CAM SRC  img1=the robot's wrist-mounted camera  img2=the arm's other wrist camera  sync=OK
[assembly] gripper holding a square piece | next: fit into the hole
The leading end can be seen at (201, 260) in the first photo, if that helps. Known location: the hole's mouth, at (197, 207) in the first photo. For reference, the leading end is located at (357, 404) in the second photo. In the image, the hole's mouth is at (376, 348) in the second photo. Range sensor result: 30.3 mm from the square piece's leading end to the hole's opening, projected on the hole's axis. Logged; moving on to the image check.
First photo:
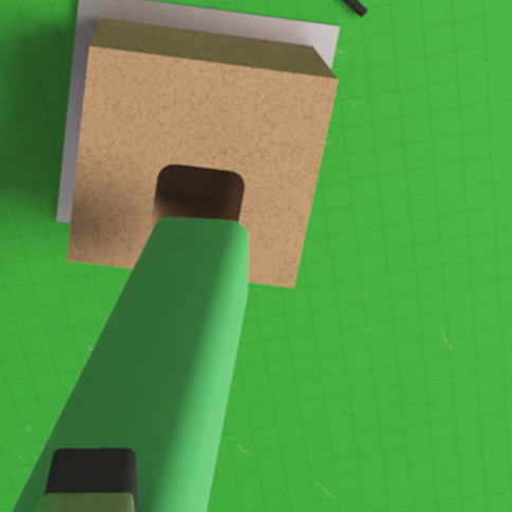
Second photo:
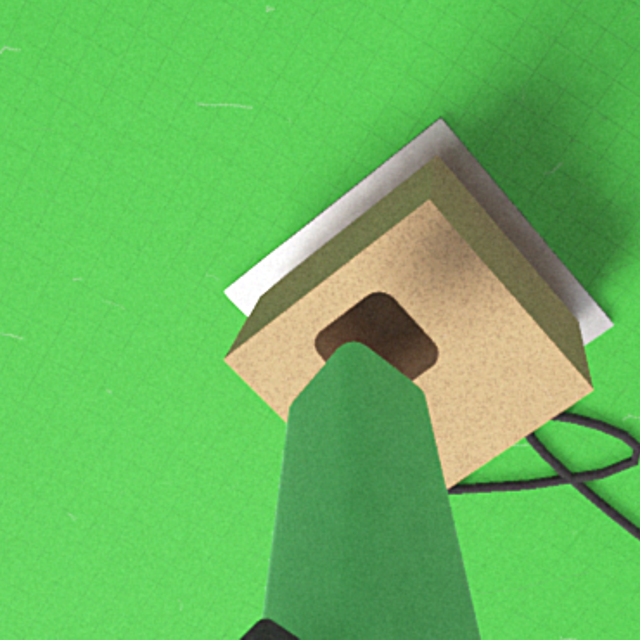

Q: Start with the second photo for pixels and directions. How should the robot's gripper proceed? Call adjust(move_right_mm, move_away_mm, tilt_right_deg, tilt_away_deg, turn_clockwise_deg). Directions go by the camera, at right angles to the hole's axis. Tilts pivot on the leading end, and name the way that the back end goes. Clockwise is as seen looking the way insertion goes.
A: adjust(1.3, 0.8, -7, 9, 9)
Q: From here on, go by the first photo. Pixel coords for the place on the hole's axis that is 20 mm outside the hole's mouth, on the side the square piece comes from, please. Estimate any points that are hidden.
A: (199, 237)
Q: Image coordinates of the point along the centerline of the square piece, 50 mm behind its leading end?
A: (165, 367)
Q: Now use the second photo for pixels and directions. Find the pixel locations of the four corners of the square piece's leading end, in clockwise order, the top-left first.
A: (350, 339), (426, 396), (364, 468), (287, 412)
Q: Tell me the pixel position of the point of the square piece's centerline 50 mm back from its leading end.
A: (363, 517)
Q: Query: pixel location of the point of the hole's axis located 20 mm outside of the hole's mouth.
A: (367, 386)
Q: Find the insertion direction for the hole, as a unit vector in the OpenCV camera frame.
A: [0.04, -0.34, 0.94]
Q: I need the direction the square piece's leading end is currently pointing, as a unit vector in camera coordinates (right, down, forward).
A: [-0.12, -0.22, 0.97]
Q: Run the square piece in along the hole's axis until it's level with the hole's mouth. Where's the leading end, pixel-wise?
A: (372, 345)
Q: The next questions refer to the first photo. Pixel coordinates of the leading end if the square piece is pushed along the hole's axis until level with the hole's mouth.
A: (196, 212)
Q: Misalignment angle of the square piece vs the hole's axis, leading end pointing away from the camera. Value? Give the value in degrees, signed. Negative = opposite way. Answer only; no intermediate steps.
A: +3
